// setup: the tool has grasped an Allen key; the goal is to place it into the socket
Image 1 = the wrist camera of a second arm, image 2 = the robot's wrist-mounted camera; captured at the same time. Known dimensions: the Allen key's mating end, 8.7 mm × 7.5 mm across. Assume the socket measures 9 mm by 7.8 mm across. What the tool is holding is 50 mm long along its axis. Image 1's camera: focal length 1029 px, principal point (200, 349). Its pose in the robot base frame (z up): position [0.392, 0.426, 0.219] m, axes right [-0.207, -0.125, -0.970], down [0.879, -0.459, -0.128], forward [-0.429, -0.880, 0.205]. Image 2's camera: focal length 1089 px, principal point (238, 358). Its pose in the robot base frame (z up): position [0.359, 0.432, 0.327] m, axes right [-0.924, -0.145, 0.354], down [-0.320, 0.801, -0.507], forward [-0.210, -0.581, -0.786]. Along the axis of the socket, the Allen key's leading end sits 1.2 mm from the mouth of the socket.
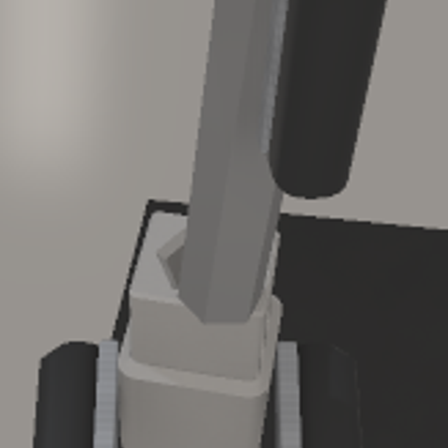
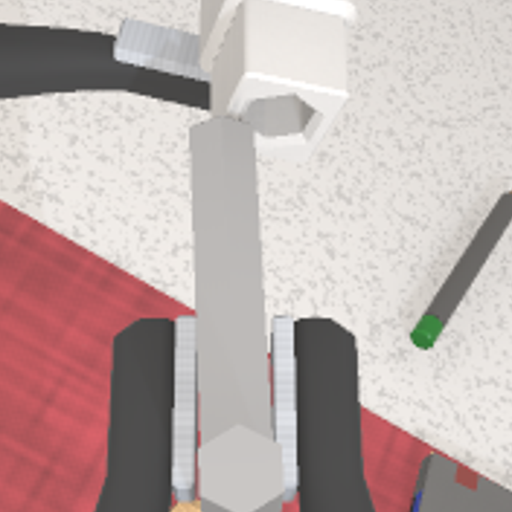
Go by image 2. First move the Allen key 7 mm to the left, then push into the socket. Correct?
Not yet. That move goes the wrong way. Tilt the Allen key's tail end 2° to the left and 4° toward the viewer, pivoting on its leading end. Twist it 18° clockwise, as seen from its tail end. Shift the Allen key 7 mm to the right. Then guide it straight in.
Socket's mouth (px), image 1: (206, 259)
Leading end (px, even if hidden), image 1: (219, 299)
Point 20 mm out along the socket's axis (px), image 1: (216, 111)
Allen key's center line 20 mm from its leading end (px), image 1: (246, 143)
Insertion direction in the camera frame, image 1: [-0.04, 0.61, 0.79]
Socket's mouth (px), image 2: (278, 122)
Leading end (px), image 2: (221, 132)
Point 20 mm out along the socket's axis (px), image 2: (281, 268)
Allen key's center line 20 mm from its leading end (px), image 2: (228, 285)
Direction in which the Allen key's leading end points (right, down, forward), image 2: [-0.05, -0.93, 0.36]
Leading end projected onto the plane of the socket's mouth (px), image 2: (221, 124)
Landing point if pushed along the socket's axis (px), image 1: (218, 307)
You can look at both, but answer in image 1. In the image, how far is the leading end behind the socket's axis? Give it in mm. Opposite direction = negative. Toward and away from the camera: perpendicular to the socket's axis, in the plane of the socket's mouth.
-7
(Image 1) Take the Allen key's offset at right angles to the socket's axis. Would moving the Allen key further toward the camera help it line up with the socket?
No
